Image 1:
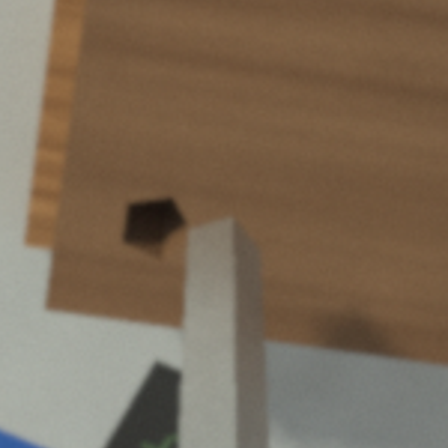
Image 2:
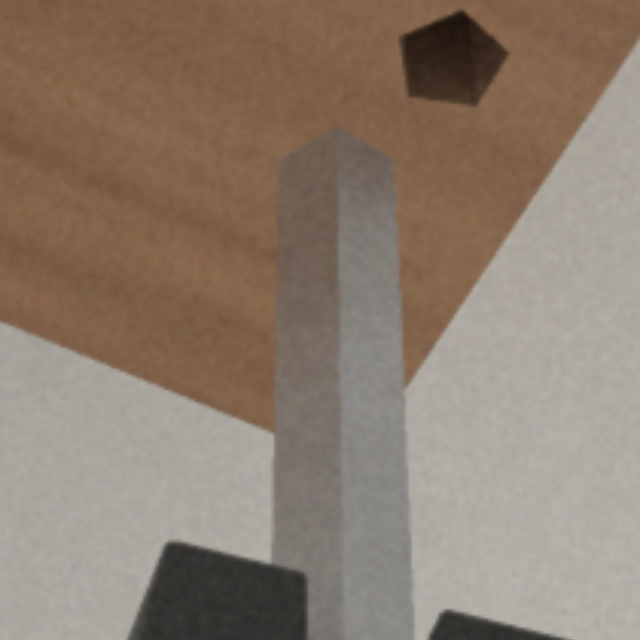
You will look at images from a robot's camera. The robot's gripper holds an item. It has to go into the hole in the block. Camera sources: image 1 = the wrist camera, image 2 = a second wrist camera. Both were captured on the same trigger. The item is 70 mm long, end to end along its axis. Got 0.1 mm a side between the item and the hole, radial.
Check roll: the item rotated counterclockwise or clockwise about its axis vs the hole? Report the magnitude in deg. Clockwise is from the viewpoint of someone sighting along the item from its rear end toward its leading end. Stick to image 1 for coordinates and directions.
Counterclockwise, 9 degrees
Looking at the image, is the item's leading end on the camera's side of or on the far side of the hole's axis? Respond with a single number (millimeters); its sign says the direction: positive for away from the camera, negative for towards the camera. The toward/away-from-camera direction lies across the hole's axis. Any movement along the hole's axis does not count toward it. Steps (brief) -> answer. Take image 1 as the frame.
Image 1: leading end at (220, 250), hole at (155, 227)
Image 2: leading end at (336, 176), hole at (451, 60)
Let g be the gap along the axis, d the offset away from image 1's camera, and s the offset to the right in image 1
s ≈ 6.5 mm
In image 1 it looks 1.7 mm out along the axis: 0.48 g + 0.88 d - 0.04 s = 1.7
In image 2 it looks 6.6 mm out along the axis: 0.5 g - 0.77 d - 0.39 s = 6.6
Solving: g = 11.8 mm, d = -4.2 mm
Final answer: -4.2
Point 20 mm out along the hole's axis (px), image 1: (146, 332)
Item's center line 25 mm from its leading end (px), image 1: (220, 403)
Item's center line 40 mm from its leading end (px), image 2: (341, 594)
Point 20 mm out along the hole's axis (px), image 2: (464, 228)
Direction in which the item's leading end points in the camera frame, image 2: [-0.01, -0.55, 0.83]
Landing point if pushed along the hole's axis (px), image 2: (335, 80)
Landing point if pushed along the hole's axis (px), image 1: (221, 194)
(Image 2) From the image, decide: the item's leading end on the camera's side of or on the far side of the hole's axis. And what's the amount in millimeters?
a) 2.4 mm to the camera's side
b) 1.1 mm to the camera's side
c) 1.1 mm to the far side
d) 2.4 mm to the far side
c
